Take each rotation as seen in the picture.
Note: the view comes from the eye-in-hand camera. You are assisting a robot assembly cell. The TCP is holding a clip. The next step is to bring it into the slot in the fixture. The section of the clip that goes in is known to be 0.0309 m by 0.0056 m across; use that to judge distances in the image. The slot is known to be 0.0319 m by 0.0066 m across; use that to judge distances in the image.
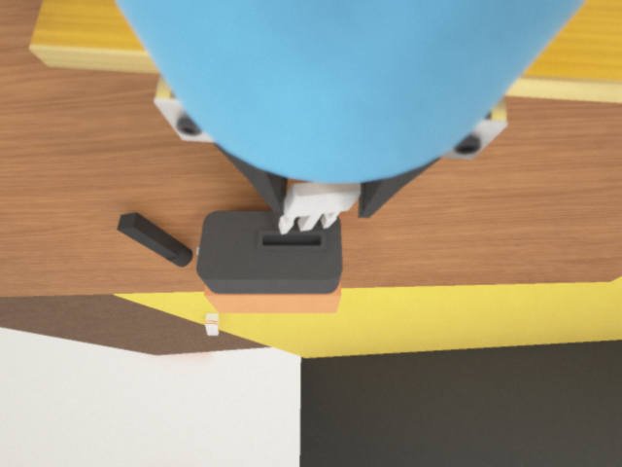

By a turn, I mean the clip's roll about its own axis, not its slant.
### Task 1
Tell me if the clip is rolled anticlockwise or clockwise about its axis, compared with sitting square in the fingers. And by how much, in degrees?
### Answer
anticlockwise, 22 deg
